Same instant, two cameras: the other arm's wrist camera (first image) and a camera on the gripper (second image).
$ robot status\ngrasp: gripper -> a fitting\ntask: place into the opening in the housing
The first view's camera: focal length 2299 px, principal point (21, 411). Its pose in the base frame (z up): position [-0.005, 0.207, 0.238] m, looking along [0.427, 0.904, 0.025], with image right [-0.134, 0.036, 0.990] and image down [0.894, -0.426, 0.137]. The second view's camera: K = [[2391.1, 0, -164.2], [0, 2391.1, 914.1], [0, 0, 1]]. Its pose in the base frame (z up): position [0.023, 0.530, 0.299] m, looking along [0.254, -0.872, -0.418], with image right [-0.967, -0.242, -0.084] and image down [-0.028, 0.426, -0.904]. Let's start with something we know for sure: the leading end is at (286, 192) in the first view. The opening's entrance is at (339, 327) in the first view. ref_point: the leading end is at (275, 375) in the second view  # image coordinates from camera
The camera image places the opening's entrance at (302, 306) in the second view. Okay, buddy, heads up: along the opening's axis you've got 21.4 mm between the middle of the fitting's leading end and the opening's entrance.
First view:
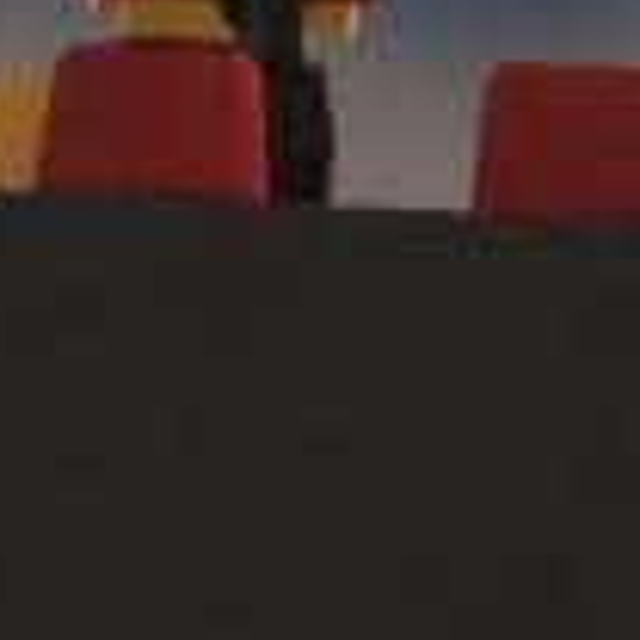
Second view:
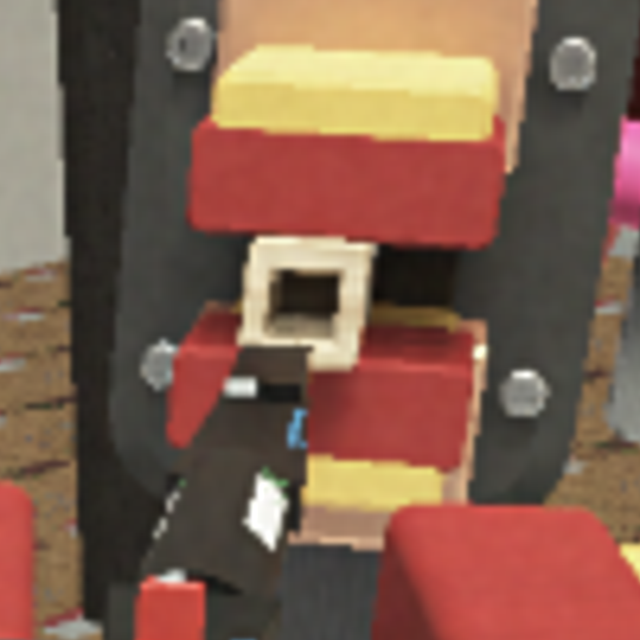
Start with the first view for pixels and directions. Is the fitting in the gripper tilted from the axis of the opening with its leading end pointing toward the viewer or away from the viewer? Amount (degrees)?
1 degree away
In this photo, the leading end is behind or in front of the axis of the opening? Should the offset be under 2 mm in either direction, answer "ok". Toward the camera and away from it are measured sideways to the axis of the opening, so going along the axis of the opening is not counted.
ok
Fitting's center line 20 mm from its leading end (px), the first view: (276, 86)
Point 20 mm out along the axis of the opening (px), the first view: (320, 194)
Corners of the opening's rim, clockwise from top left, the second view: (271, 269), (341, 274), (333, 344), (264, 339)
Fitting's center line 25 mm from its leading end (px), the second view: (253, 444)
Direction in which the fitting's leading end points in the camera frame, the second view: [0.23, -0.40, 0.89]
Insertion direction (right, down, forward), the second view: [0.24, -0.39, 0.89]
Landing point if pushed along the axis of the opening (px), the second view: (295, 328)
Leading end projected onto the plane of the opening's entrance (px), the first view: (301, 334)
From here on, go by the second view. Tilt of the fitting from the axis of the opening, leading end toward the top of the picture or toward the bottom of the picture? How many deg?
0 degrees
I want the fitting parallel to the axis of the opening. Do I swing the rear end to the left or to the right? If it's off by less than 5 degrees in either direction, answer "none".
none
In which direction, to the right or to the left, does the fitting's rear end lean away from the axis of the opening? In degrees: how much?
1 degree right
